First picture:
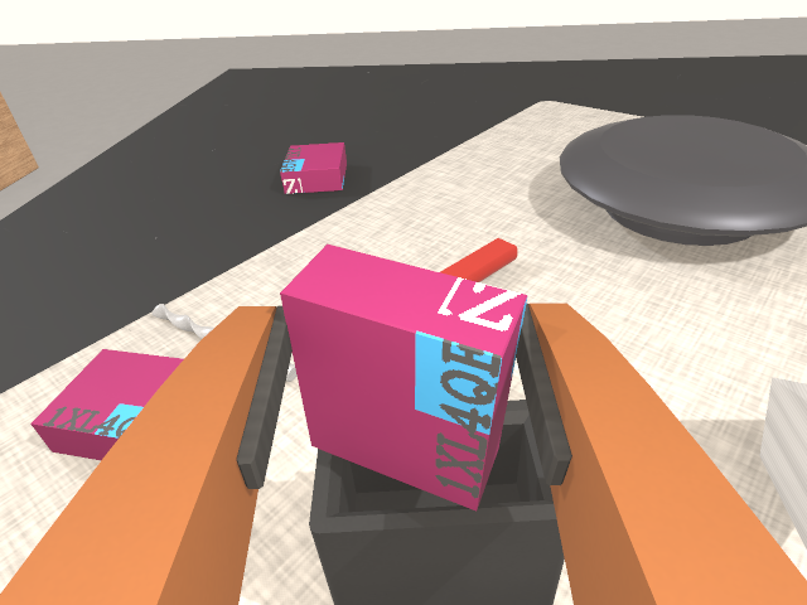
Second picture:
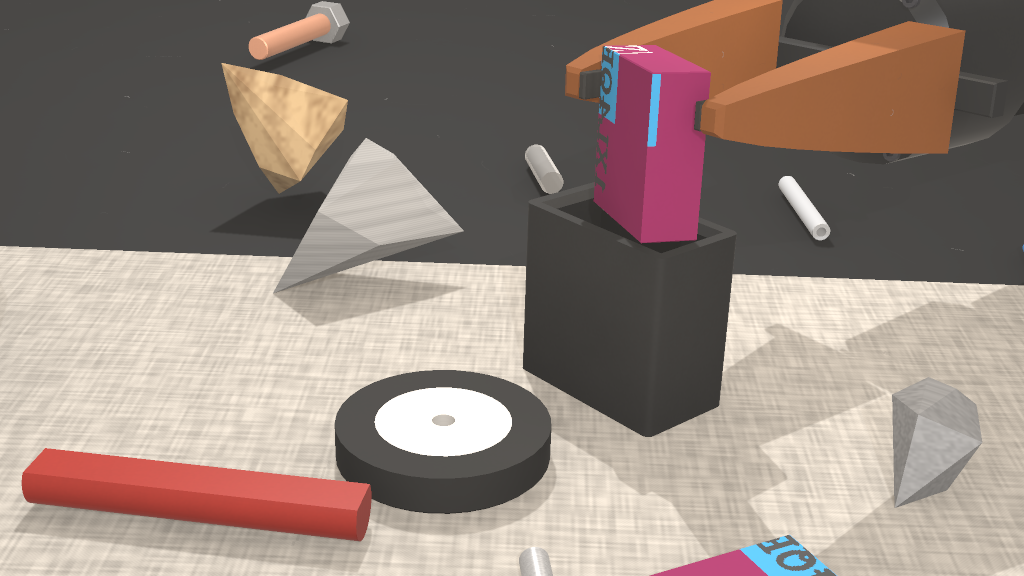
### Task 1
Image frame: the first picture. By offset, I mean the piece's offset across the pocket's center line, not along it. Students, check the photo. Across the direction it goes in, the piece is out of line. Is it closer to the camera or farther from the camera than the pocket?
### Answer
Farther

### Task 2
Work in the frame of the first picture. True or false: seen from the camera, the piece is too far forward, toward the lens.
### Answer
False

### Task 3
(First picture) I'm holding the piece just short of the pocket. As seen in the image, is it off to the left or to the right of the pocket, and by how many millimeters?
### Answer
To the left, 6 mm

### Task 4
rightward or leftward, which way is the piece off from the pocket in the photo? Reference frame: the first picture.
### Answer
leftward

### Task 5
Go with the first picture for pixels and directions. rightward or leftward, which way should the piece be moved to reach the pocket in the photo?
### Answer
rightward

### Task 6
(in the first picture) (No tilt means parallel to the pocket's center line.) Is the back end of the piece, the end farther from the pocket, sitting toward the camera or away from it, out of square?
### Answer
Toward the camera

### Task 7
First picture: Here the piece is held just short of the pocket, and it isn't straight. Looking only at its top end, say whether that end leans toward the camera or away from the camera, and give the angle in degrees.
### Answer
Toward the camera, 3°

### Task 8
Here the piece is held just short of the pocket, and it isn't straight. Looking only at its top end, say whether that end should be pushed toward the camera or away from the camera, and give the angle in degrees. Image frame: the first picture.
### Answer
Away from the camera, 3°

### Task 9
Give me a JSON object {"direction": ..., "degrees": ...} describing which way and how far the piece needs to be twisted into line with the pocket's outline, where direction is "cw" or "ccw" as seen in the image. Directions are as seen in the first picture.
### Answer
{"direction": "ccw", "degrees": 26}

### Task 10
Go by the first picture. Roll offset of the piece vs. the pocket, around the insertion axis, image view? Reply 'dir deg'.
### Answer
cw 26

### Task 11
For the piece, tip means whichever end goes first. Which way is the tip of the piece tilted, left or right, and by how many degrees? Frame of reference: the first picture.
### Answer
Left, 3 degrees

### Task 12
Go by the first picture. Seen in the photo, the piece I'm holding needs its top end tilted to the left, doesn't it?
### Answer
Yes

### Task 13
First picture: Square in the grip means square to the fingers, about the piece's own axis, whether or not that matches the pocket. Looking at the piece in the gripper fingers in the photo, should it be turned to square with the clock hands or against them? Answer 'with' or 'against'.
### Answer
against
